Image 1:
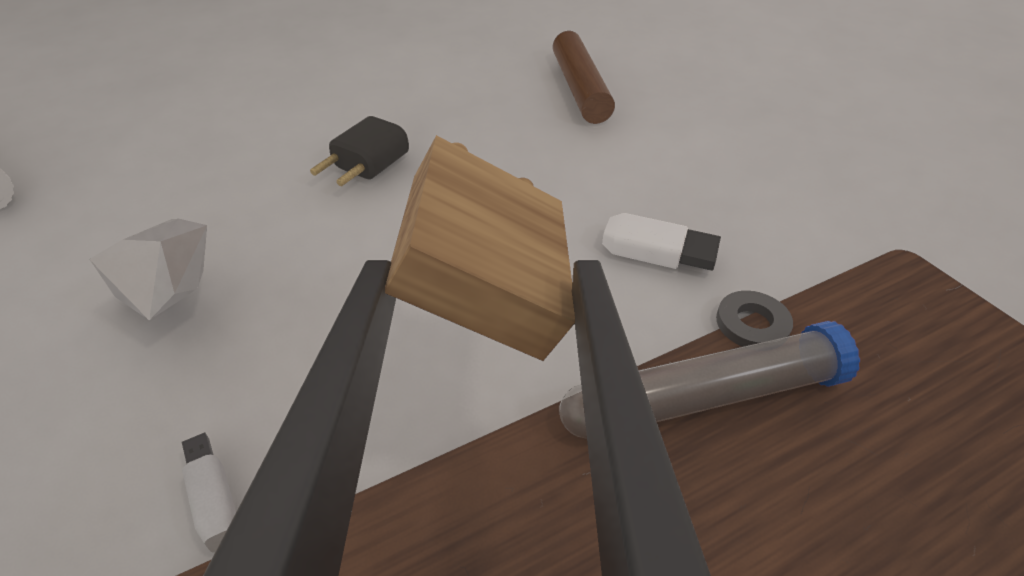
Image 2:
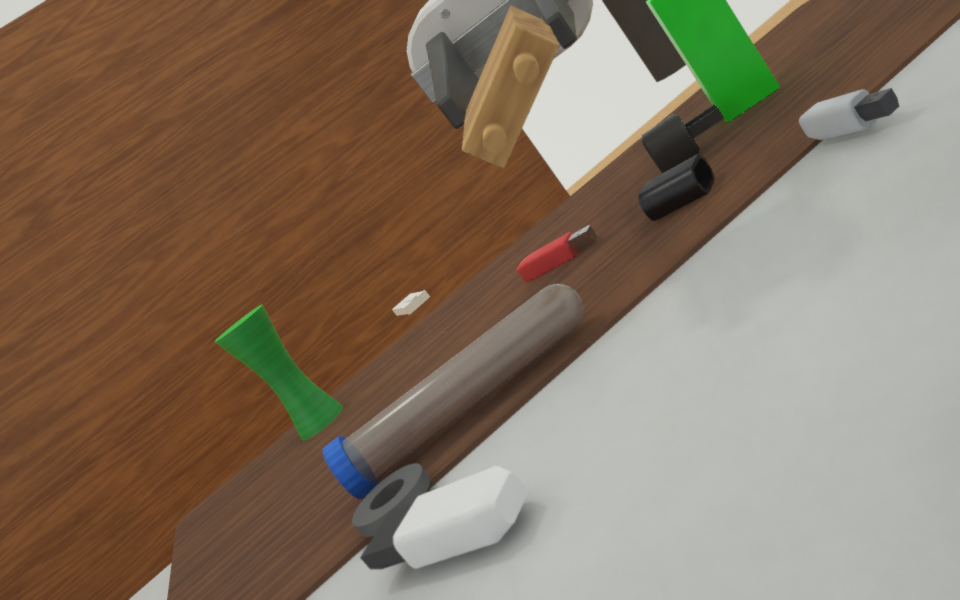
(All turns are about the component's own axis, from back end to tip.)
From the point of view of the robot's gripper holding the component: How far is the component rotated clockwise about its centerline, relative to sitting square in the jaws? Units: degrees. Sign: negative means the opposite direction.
30.1
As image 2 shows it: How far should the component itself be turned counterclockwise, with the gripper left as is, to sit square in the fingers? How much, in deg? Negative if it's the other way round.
-30.1
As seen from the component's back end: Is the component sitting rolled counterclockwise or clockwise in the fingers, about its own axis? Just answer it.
clockwise
